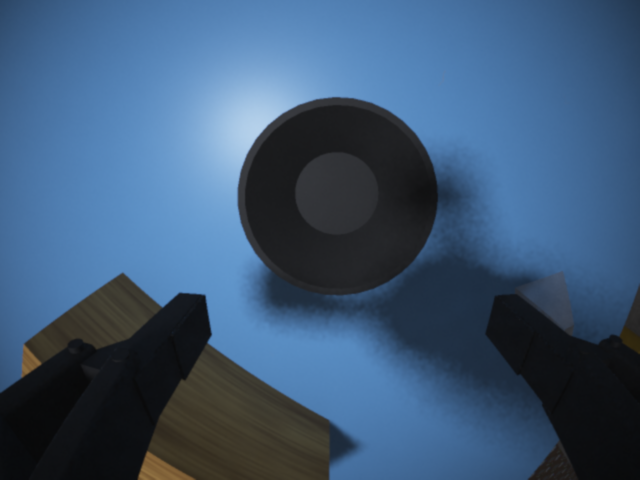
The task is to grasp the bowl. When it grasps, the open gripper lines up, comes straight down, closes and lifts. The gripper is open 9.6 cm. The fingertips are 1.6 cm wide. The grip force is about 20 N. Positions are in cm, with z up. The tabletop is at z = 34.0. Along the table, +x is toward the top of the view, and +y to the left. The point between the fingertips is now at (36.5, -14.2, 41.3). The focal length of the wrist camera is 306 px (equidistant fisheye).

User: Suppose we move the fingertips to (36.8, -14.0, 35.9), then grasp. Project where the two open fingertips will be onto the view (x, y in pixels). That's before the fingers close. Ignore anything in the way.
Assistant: (242, 253) and (437, 256)

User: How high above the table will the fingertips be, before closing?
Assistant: 1.9 cm

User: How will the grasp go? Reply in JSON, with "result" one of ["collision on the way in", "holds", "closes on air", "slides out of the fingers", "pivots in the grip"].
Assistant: {"result": "holds"}

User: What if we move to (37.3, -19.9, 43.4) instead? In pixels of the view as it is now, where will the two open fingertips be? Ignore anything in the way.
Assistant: (399, 334) and (629, 306)

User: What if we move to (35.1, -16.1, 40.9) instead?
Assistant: (269, 345) and (516, 336)

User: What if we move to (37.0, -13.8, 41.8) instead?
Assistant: (190, 306) and (490, 307)

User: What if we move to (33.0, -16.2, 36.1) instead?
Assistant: (288, 325) and (463, 322)

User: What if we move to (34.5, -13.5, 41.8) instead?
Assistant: (195, 367) and (466, 370)

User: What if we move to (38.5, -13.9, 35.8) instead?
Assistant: (238, 219) and (438, 222)

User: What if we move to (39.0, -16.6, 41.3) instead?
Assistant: (274, 244) and (554, 246)
